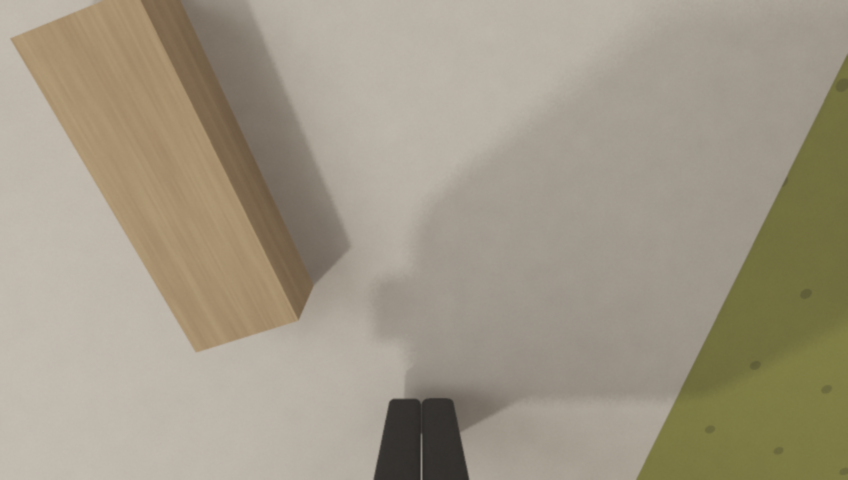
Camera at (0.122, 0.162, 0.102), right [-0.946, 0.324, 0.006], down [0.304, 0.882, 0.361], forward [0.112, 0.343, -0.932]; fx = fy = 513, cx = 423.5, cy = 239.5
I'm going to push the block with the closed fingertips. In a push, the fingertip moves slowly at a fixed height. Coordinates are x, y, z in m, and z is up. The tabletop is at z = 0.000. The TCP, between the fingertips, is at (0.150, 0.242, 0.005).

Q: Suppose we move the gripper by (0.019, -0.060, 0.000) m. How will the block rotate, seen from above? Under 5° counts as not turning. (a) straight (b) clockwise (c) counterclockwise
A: a
